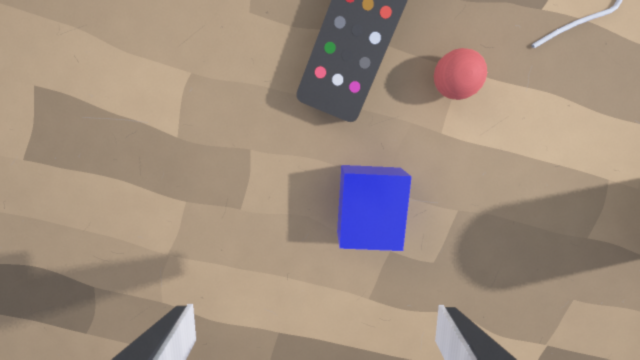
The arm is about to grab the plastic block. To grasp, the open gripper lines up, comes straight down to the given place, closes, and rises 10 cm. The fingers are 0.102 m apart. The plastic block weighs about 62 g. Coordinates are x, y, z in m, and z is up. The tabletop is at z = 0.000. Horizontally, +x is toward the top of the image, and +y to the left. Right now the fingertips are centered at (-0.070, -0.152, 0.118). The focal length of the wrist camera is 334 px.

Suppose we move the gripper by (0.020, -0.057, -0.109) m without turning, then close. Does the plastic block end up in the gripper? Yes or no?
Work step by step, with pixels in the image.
Open fingertips: (325, 200) and (465, 201)
Their height above the table: 0.009 m
Way in: clear.
The fingers overlap it by 0.021 m from their tips.
Width at the pads: 0.043 m
Once gripped, the pads press on it head-on.
Weight: about 62 g
Center of mass: (371, 206), 0.002 m horizontally from the middle of where it's gripped
The pads can hold that.
Answer: Yes

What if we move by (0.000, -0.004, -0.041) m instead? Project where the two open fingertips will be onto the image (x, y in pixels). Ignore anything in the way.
(230, 273) and (418, 273)

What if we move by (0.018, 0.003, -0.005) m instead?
(187, 276) and (427, 277)

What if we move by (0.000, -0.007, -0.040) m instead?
(234, 273) and (423, 274)

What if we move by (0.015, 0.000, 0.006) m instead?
(186, 298) and (444, 299)

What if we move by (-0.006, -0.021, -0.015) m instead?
(252, 311) and (468, 312)

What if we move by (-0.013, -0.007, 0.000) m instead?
(213, 348) and (449, 349)

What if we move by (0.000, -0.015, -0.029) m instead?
(245, 284) and (446, 285)
